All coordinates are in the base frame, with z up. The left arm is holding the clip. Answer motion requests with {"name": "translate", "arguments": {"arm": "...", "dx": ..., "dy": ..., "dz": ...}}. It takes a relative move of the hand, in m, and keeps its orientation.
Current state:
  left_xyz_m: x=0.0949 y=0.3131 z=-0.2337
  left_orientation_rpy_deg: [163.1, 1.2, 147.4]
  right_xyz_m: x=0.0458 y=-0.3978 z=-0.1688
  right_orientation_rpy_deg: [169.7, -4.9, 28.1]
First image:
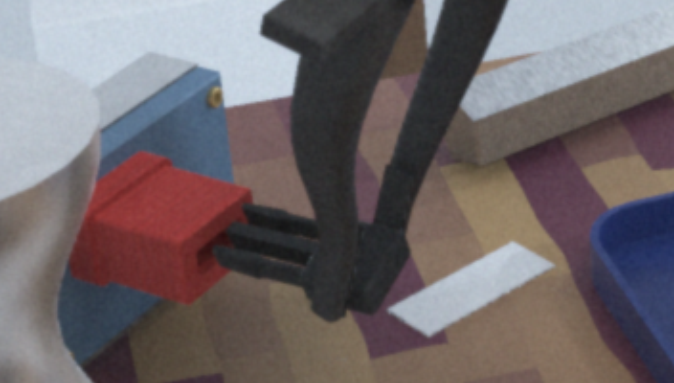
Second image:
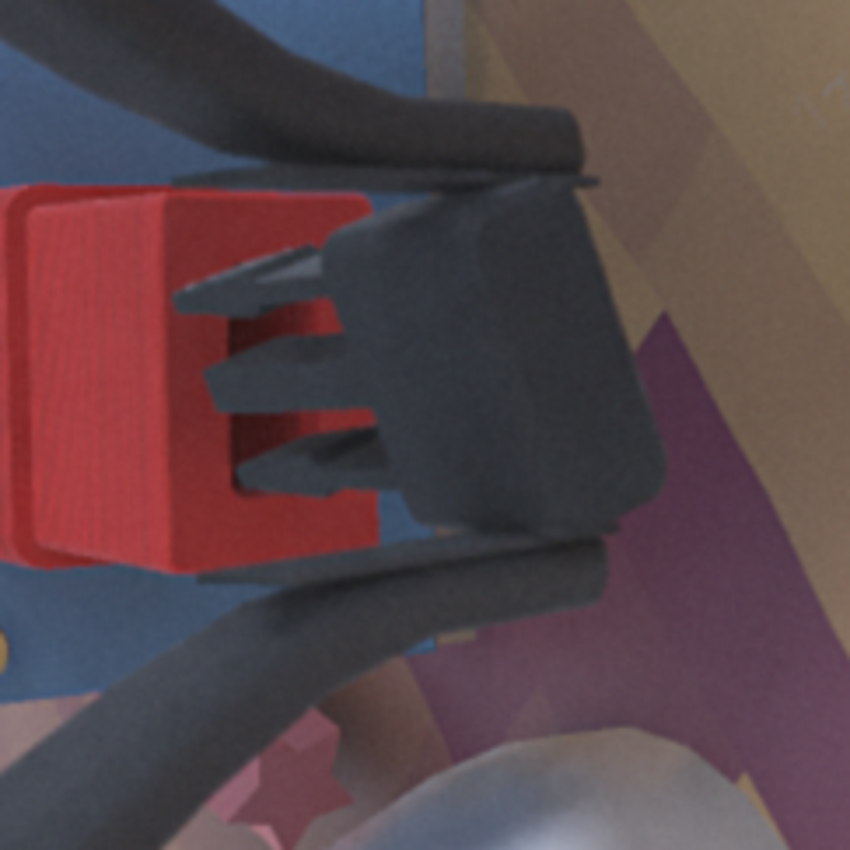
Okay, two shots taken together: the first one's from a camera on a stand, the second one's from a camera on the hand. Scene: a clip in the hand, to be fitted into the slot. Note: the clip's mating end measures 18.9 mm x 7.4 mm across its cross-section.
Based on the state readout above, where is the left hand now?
x=0.0949 y=0.3131 z=-0.2337
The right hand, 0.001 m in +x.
{"name": "translate", "arguments": {"arm": "right", "dx": 0.0010, "dy": 0.0000, "dz": 0.0000}}
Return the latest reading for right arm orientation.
[169.7, -4.9, 28.1]
